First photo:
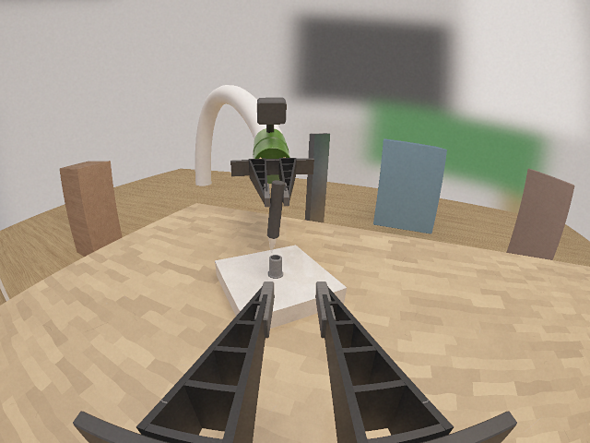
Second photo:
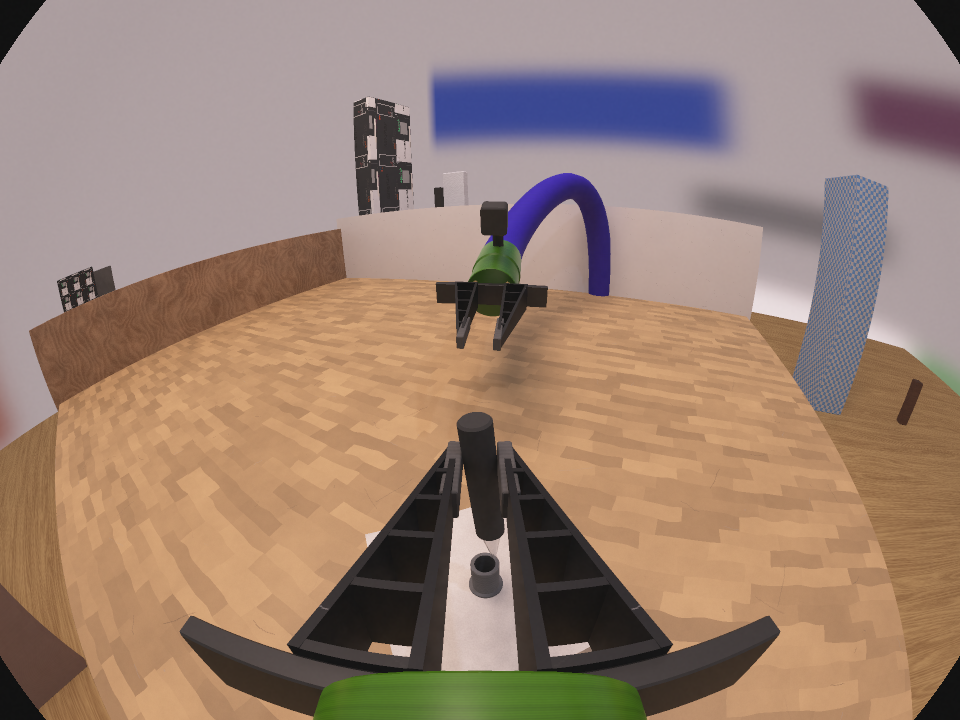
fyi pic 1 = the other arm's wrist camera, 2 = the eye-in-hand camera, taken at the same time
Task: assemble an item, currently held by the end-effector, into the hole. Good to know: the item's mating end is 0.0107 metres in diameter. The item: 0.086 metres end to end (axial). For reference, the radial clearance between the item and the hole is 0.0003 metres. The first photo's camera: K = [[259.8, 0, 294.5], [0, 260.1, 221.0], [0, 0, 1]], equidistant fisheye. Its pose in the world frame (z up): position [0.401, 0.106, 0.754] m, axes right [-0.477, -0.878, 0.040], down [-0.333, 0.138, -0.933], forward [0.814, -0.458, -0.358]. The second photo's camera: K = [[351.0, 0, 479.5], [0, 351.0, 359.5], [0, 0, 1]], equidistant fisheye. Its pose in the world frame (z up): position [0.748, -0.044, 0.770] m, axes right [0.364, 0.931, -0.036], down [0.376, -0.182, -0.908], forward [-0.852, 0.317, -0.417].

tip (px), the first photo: (271, 252)
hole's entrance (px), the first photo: (275, 257)
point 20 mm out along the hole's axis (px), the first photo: (275, 242)
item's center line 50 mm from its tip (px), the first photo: (275, 213)
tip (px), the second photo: (494, 556)
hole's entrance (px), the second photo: (484, 563)
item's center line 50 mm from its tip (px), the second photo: (484, 489)
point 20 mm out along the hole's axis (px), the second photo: (483, 543)
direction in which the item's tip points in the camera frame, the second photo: [0.11, 0.92, 0.36]
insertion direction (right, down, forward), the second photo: [0.04, 0.91, 0.42]
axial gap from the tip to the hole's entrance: 7.2 mm
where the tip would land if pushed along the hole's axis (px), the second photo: (494, 563)
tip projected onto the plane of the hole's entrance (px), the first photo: (271, 257)
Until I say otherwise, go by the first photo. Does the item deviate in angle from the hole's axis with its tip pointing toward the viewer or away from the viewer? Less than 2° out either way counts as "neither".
away
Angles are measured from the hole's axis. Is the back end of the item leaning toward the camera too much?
Yes
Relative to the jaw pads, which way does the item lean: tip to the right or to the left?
left
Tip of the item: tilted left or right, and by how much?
Left by 4°
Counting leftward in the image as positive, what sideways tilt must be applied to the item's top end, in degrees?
4°
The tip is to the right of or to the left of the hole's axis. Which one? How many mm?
left, 5.1 mm
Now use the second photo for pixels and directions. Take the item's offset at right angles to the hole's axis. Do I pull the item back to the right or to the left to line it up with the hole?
left
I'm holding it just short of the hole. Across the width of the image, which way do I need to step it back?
To the left.
